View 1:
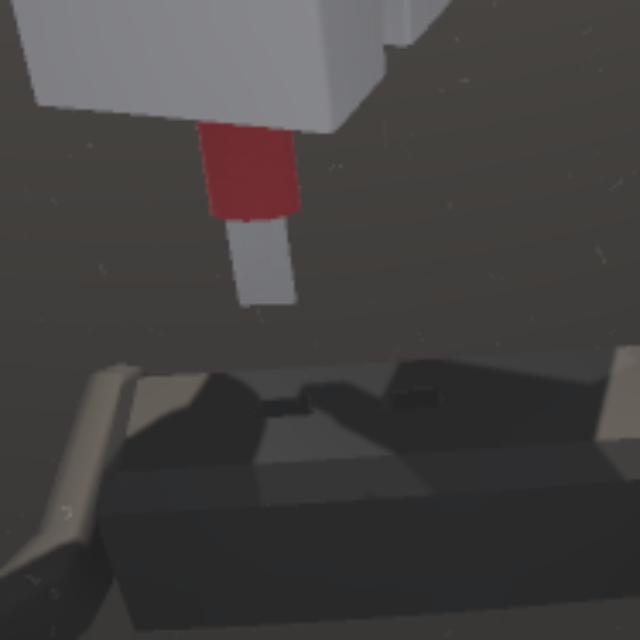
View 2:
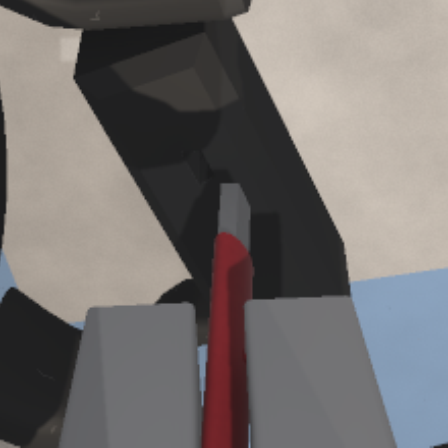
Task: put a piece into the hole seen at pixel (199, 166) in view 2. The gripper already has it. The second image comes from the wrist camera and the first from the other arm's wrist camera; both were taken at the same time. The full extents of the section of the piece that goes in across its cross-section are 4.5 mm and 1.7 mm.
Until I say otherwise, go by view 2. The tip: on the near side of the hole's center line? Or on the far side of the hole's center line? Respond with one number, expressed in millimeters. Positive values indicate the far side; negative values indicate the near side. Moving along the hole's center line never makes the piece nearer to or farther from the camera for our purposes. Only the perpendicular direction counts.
-2.2

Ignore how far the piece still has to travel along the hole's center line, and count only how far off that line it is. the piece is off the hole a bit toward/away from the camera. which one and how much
toward, 2.2 mm
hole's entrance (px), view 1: [283, 407]
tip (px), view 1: [269, 297]
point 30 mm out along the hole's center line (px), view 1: [233, 54]
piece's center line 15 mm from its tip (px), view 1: [245, 132]
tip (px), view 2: [236, 196]
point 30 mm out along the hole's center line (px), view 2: [194, 395]
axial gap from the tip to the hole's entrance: 7.2 mm
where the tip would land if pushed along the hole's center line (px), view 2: [235, 150]
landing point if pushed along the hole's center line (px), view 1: [280, 370]
